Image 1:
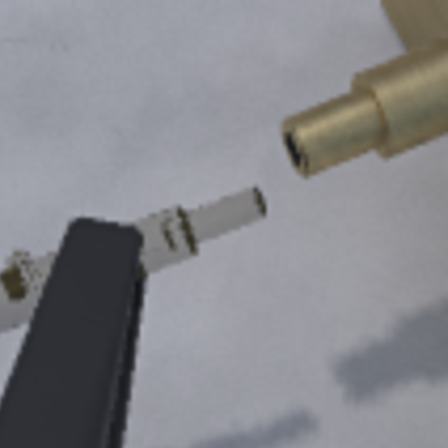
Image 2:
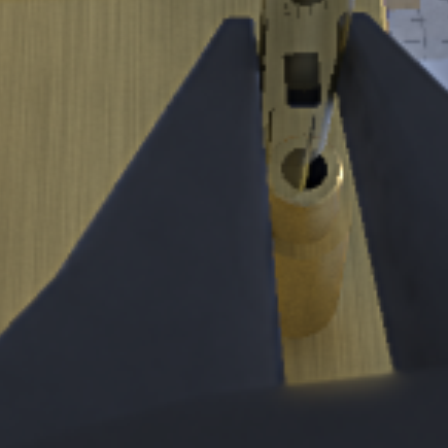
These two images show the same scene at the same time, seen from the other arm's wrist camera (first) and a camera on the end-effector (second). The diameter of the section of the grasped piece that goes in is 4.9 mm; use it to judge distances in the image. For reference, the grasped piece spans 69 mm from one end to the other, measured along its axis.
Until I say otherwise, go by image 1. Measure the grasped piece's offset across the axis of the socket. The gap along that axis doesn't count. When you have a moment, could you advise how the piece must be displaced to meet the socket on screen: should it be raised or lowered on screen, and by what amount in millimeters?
Raised, 5.2 mm

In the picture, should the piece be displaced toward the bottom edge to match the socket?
No

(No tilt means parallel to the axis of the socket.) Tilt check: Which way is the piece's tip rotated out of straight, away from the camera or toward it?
The tip is rotated 2° away from the camera.

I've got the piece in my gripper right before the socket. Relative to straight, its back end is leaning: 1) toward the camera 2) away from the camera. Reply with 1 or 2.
1
